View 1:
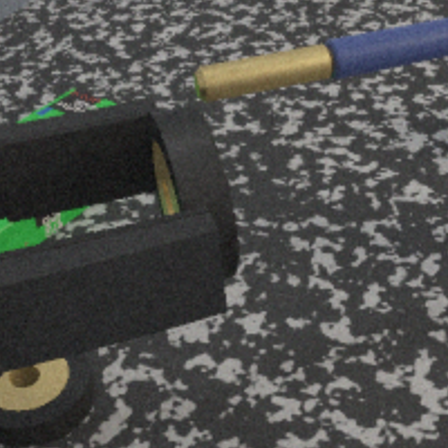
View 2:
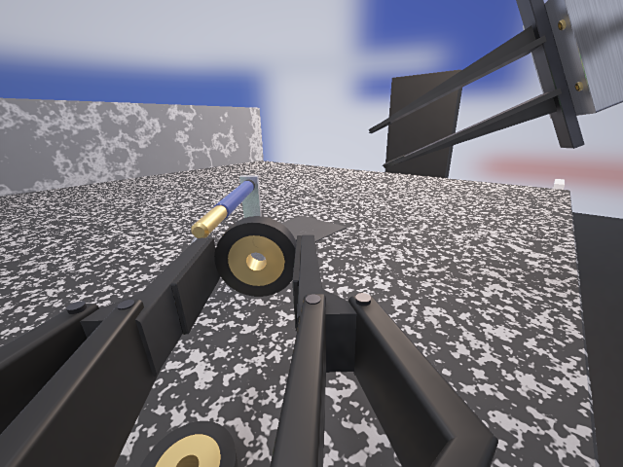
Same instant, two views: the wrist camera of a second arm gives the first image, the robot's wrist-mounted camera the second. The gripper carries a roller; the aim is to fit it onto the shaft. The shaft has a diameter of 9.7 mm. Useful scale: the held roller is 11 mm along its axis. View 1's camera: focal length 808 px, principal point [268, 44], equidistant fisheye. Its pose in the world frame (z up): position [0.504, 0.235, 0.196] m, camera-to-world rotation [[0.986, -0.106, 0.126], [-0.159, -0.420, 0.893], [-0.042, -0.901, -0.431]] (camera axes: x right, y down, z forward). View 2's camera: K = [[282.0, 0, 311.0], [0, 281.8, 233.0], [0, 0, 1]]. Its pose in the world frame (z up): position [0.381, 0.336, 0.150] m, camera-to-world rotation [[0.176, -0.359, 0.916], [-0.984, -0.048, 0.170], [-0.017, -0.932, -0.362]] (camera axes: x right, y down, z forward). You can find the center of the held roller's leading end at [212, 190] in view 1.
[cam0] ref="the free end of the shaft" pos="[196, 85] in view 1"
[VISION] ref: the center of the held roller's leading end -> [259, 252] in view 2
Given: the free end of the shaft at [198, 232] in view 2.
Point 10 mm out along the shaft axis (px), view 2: [191, 239]
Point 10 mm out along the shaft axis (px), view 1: [159, 92]
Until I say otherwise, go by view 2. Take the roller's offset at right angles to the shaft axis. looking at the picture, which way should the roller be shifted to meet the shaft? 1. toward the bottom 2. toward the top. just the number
2
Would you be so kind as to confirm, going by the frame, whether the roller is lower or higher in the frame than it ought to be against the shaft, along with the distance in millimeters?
Lower, 9 mm
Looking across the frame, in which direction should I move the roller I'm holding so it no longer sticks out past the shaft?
To the left.
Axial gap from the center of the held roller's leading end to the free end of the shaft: 6 mm
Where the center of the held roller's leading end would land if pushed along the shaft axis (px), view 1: [235, 185]
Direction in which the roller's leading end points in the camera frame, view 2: [-0.01, -0.37, 0.93]
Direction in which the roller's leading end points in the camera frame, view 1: [0.94, -0.19, 0.28]
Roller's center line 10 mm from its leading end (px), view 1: [170, 200]
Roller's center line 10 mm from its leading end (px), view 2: [256, 261]
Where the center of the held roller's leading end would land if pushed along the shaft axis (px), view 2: [261, 248]
